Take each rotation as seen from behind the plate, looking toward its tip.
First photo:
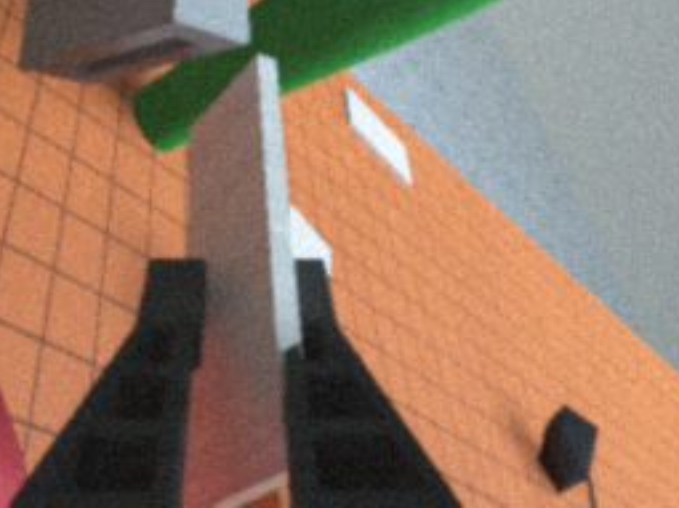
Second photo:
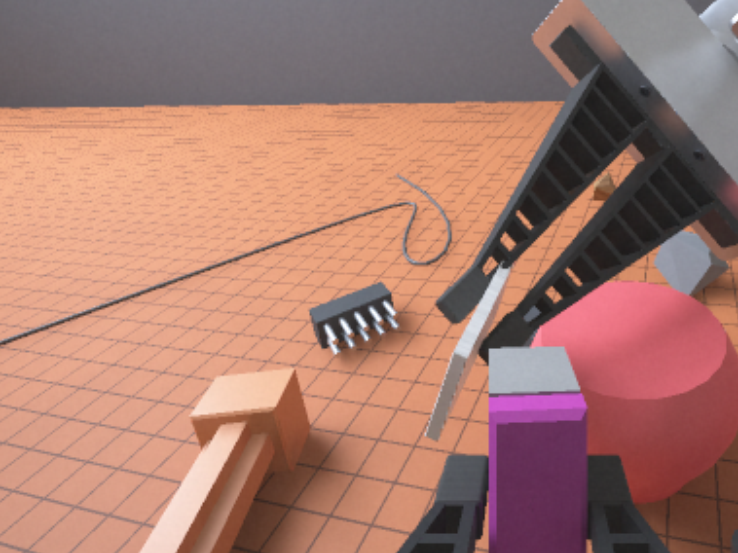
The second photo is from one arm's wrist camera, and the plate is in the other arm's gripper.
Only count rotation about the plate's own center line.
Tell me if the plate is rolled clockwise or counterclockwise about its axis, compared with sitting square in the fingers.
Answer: Clockwise
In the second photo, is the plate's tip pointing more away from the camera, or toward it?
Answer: Toward
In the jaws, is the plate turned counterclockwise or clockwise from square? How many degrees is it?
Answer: 29.2 degrees clockwise
